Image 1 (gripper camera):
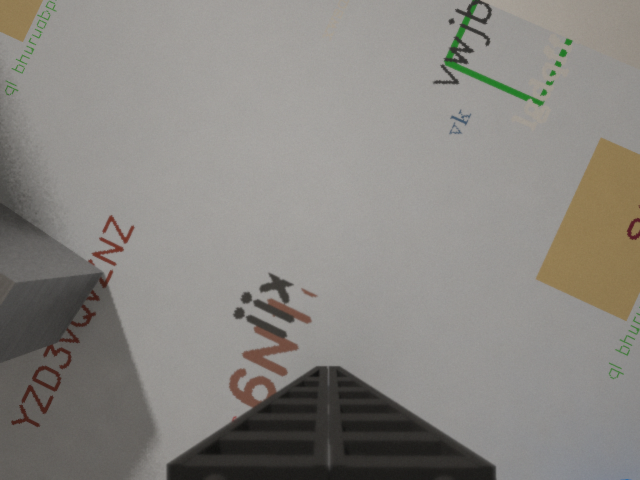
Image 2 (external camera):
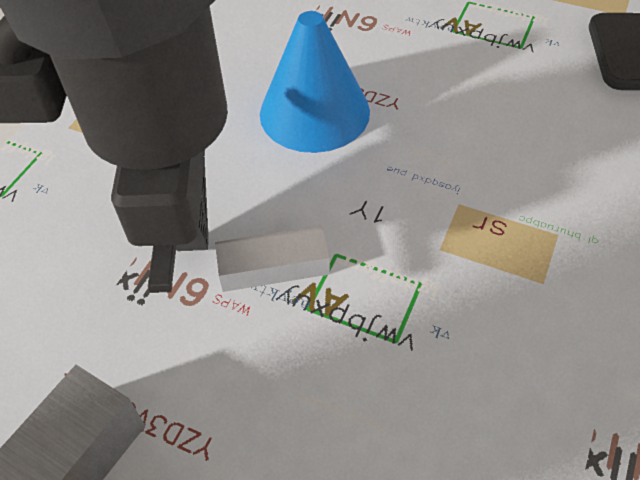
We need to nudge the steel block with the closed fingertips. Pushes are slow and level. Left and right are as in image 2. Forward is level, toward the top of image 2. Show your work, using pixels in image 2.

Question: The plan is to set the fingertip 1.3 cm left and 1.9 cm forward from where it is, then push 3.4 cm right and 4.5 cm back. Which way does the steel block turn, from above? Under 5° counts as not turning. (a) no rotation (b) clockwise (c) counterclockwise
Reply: Center of mass: (272, 258)
Path: (172, 216) to (228, 285)
Looking along the push, its line passes 2.6 cm right of the center of mass.
Pushing on the right turns it counterclockwise.
Answer: c
